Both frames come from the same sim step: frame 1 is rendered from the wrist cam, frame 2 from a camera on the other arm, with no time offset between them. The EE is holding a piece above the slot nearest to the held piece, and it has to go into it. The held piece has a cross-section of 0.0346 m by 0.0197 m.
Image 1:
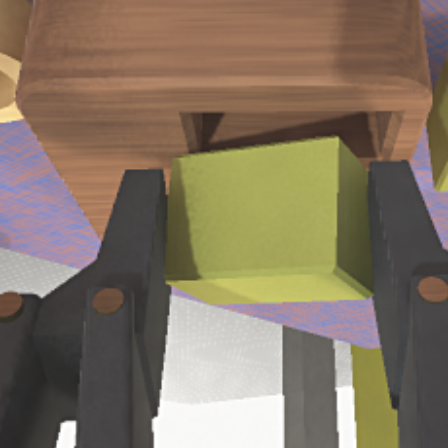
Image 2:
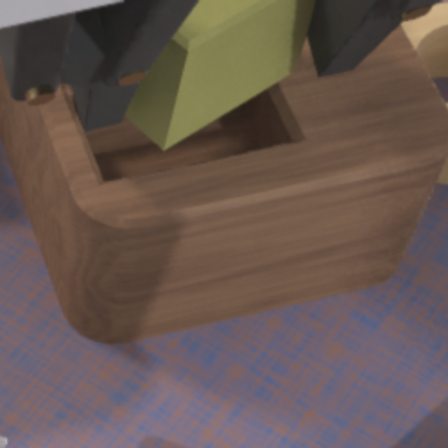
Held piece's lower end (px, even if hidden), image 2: (193, 83)
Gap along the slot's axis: 3 mm
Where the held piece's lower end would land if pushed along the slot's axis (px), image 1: (273, 150)

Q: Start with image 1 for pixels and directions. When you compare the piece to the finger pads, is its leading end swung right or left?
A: Right

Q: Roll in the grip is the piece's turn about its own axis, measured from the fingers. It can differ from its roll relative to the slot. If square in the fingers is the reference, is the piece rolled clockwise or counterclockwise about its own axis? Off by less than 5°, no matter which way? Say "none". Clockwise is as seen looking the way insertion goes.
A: Counterclockwise
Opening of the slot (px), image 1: (290, 142)
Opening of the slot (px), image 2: (181, 111)

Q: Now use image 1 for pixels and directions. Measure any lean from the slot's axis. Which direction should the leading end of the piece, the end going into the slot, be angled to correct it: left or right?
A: left
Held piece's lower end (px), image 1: (274, 163)
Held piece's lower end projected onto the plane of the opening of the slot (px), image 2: (191, 94)

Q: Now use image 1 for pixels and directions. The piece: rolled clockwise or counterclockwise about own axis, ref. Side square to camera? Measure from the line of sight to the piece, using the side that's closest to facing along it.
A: Counterclockwise
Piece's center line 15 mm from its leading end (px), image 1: (269, 237)
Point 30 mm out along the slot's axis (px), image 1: (294, 298)

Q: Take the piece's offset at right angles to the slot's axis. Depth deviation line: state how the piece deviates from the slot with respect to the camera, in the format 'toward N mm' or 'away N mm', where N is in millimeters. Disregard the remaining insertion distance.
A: away 4 mm

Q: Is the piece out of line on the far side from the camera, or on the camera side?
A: On the far side from the camera, 4 mm.
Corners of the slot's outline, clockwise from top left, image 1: (189, 116), (394, 114), (380, 164), (200, 166)
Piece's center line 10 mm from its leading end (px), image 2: (204, 41)

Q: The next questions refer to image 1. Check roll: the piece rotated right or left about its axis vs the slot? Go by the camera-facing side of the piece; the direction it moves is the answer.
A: Left

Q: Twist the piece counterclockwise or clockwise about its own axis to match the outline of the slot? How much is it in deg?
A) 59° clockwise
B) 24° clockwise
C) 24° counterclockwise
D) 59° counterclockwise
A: B
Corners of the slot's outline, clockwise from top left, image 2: (69, 88), (253, 50), (295, 135), (104, 176)

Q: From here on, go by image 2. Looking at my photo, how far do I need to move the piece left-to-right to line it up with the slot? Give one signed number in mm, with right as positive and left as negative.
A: -1 mm
